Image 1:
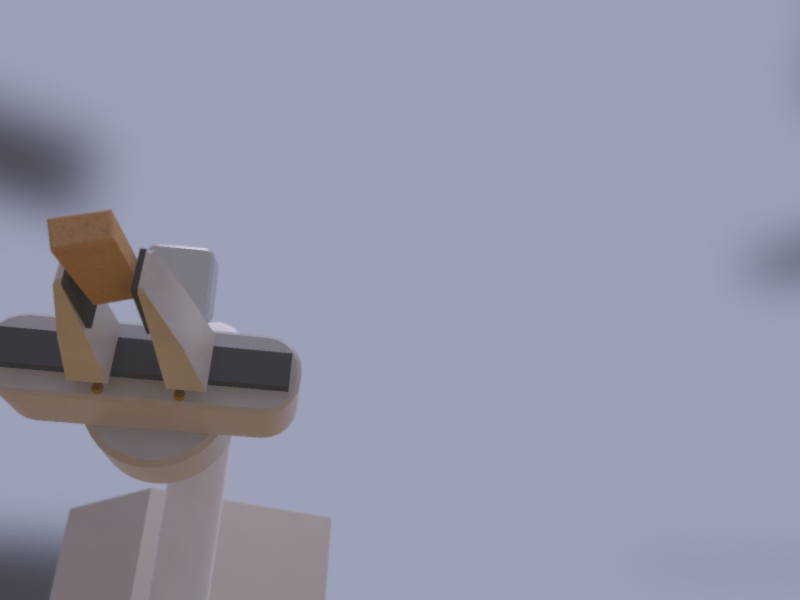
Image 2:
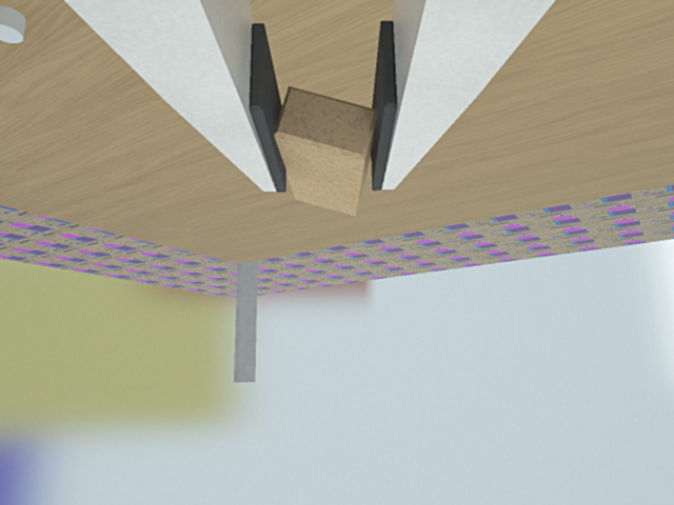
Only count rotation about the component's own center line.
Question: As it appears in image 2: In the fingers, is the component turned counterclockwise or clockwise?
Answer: clockwise
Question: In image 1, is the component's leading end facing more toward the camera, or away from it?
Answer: toward
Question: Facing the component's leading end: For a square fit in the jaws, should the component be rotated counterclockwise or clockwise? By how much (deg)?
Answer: 17° clockwise
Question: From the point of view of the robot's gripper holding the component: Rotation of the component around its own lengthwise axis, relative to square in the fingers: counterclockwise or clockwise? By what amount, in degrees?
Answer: 17° clockwise
